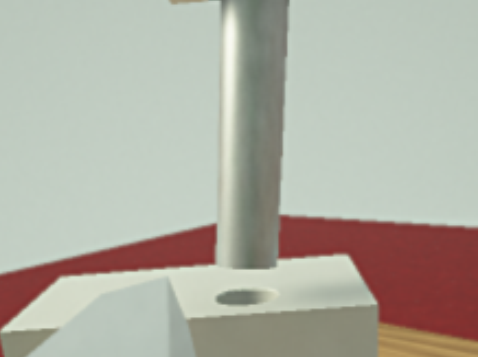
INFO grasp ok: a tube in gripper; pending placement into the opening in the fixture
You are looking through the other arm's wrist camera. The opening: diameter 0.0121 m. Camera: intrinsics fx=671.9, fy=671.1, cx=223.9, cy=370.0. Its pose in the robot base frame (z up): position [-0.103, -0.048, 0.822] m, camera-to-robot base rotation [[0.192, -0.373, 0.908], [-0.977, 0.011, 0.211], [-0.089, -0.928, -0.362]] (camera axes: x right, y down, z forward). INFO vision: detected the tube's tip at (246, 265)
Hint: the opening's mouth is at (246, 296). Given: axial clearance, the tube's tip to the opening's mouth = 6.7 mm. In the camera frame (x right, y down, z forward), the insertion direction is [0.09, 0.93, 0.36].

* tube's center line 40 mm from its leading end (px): (253, 28)
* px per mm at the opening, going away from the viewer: 1.3
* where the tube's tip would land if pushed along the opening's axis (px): (249, 299)
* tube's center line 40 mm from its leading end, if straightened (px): (228, 26)
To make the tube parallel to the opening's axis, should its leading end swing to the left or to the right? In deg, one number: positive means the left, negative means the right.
-6.2
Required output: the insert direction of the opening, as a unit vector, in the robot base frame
[0.00, 0.00, -1.00]
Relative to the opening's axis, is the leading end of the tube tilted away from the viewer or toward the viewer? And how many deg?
toward, 4.0 degrees
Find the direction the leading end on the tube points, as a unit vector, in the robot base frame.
[-0.09, 0.09, -0.99]
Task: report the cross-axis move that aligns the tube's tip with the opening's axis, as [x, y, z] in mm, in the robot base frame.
[2.8, 1.0, 0.0]
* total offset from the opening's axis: 2.9 mm
